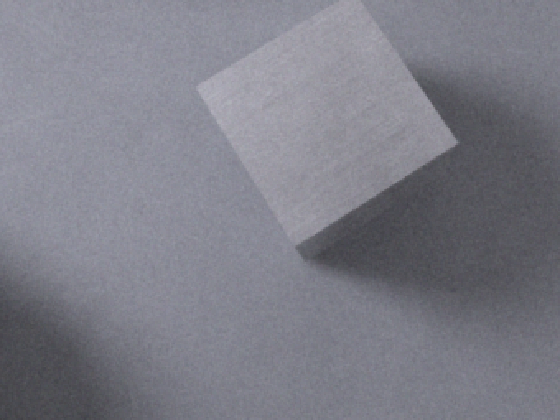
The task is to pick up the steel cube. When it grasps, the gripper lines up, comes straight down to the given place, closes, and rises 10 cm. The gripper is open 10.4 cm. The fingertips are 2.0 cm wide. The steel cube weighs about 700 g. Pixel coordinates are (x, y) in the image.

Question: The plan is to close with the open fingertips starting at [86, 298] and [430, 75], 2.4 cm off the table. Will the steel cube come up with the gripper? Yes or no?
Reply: Yes
